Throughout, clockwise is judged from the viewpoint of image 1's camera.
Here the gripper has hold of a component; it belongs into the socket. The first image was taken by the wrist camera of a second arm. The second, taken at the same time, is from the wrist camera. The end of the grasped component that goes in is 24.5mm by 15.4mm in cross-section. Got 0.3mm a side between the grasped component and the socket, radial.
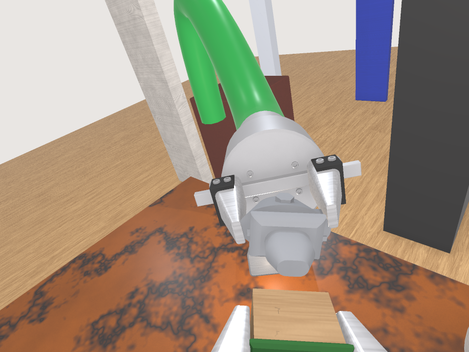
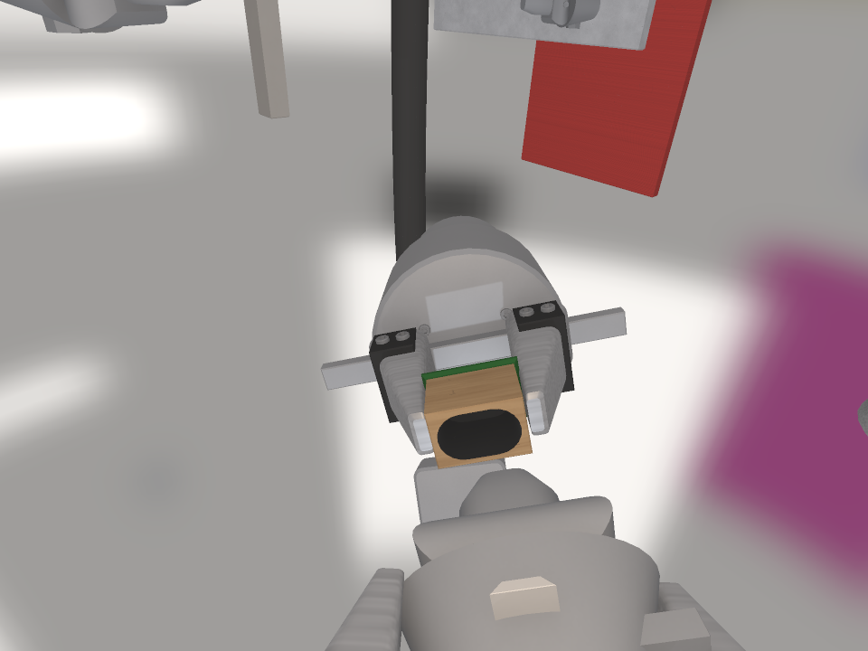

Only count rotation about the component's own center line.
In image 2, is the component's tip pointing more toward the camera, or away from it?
away
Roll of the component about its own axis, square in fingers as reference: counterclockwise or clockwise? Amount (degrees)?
clockwise, 14°
